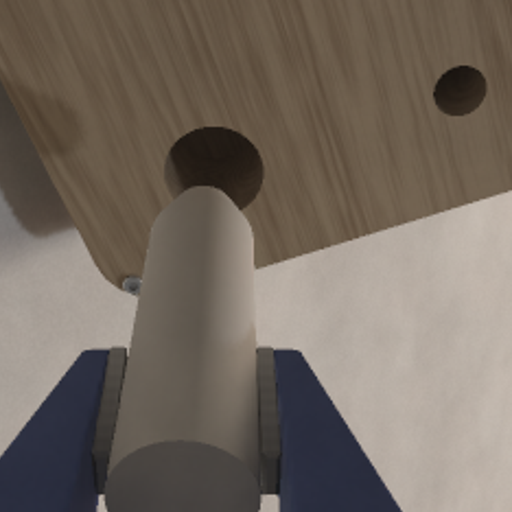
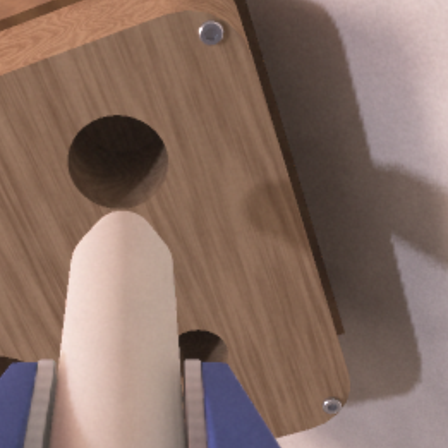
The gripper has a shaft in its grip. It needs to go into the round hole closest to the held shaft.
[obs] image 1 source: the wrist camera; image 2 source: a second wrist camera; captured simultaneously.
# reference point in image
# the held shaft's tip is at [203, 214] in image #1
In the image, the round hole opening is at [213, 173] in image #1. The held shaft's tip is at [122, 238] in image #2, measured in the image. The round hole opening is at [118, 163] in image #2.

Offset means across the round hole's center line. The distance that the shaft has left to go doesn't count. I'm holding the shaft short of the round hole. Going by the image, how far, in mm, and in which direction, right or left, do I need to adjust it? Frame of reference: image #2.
1.7 mm, left

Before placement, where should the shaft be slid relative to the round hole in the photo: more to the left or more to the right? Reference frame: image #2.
It should be slid more to the left.

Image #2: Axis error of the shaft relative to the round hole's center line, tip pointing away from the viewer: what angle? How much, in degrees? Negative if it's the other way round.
-1

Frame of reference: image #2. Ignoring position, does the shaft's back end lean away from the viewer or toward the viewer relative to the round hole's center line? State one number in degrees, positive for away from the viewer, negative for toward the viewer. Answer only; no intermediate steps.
1

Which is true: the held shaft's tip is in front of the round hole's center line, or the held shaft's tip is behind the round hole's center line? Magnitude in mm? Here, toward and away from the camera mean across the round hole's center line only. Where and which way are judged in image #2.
3.3 mm behind

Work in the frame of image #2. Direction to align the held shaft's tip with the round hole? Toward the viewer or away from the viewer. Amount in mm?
3.3 mm toward
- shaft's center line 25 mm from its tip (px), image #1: [197, 294]
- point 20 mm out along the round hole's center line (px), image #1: [212, 223]
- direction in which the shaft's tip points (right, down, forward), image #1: [0.01, -0.53, 0.85]
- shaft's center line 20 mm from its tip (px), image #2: [121, 304]
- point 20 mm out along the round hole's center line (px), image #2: [114, 211]
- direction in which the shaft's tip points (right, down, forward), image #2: [-0.01, -0.55, 0.84]
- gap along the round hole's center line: 23.0 mm
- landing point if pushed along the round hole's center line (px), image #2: [126, 180]
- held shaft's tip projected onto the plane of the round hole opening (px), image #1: [205, 156]

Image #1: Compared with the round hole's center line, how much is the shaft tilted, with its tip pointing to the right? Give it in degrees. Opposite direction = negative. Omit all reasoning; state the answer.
1

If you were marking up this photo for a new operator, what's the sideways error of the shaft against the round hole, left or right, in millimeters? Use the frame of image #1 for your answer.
Left, 1.6 mm
